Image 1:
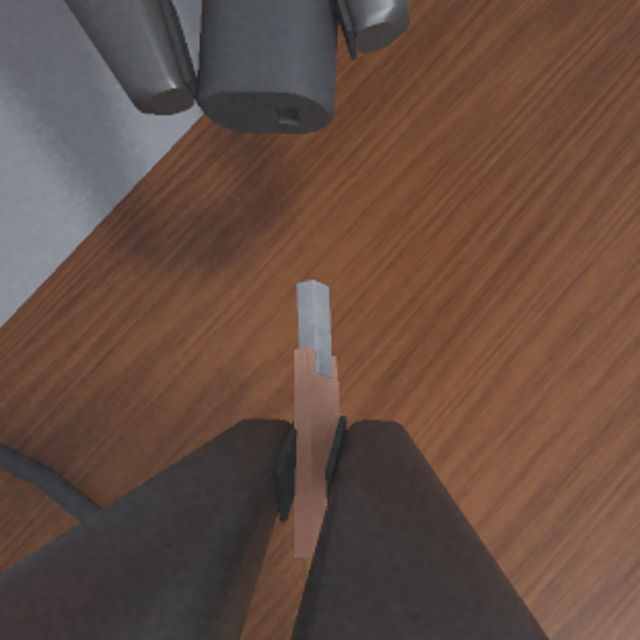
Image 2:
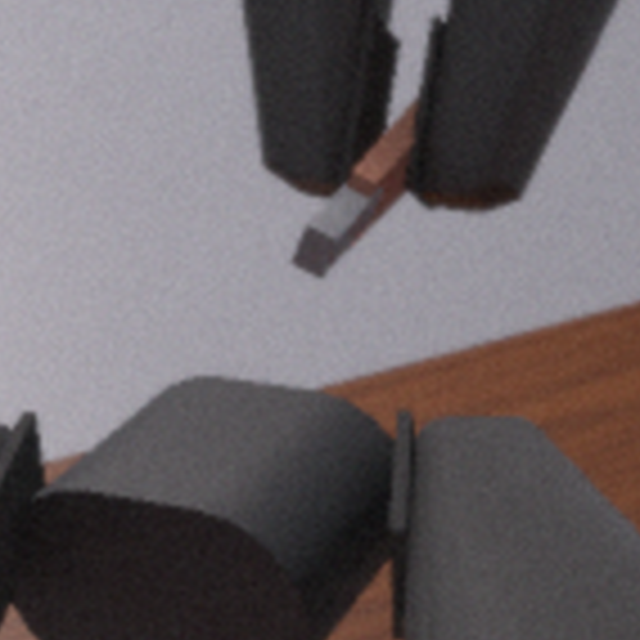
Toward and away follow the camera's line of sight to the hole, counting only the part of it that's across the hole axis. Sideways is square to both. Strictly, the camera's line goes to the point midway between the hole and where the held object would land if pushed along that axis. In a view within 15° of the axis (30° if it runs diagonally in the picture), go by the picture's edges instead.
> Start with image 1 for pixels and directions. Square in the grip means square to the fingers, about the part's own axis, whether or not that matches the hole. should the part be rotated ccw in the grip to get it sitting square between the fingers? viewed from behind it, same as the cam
no
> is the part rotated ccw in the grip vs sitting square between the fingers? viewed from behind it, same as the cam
yes
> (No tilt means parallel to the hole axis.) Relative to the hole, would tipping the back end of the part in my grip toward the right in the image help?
No
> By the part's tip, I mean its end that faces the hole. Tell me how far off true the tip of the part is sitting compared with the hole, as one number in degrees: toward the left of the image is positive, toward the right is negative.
5°
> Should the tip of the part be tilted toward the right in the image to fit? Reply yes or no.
yes
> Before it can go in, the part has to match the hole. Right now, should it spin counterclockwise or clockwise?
clockwise
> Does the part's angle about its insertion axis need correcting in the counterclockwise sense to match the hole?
No.
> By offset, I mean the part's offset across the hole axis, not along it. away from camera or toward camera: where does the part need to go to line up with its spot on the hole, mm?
away from camera, 6.0 mm
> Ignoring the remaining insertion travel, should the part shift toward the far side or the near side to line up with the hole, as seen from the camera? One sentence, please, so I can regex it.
It should shift toward the far side.
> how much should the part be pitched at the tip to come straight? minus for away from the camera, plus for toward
+2°
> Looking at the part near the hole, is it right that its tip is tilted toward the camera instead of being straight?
No
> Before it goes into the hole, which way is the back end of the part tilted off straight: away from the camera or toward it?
The back end is tilted 2° toward the camera.
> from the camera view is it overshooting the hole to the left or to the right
to the right
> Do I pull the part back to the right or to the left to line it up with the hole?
left
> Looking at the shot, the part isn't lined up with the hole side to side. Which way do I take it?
Left
